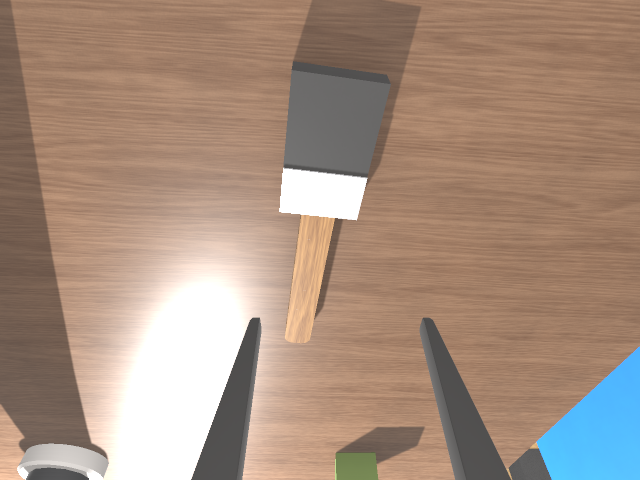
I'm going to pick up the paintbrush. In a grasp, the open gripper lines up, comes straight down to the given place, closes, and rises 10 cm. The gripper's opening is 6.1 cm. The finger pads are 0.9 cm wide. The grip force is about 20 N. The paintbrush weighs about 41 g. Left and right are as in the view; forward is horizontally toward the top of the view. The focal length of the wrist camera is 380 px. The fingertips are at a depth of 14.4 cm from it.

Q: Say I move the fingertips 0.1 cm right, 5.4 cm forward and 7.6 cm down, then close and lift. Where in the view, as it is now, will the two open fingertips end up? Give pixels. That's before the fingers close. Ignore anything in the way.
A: (269, 105) and (408, 106)

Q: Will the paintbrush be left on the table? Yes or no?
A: No
